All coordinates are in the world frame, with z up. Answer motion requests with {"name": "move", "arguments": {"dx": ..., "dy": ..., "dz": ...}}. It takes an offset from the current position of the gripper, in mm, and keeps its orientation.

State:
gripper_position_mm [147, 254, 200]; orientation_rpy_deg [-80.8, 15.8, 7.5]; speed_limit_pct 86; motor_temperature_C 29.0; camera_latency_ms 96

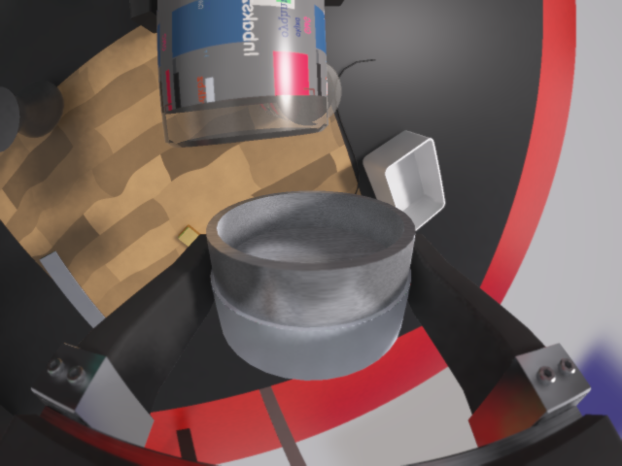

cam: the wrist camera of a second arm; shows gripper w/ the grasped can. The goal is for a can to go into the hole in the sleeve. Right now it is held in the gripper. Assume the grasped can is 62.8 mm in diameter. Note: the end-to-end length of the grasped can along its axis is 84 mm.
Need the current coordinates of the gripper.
[147, 254, 200]
